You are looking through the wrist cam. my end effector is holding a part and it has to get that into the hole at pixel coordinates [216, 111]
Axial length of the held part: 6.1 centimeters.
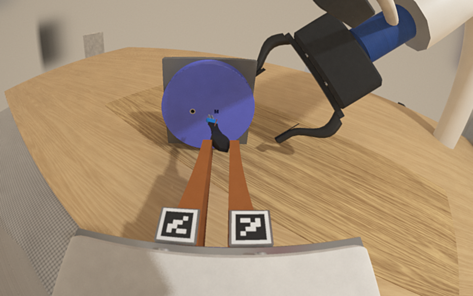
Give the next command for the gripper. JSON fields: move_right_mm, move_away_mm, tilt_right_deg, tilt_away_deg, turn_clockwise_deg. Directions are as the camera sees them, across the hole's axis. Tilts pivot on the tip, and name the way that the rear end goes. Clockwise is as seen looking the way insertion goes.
{"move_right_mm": 6.3, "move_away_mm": 8.3, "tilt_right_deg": -8, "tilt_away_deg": 7, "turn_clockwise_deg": -17}
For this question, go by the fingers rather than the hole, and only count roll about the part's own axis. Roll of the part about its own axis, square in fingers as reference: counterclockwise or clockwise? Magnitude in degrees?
Hard to tell from this view: somewhere between 65° clockwise and 1° counterclockwise. A closer look or another angle would help.
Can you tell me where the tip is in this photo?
(209, 116)
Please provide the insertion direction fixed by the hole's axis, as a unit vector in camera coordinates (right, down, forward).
[-0.10, -0.58, 0.81]
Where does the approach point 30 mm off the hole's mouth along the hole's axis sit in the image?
(217, 126)
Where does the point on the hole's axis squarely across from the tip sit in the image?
(217, 125)
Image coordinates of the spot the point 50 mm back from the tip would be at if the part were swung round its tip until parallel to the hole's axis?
(209, 151)
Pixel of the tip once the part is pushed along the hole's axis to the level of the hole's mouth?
(210, 104)
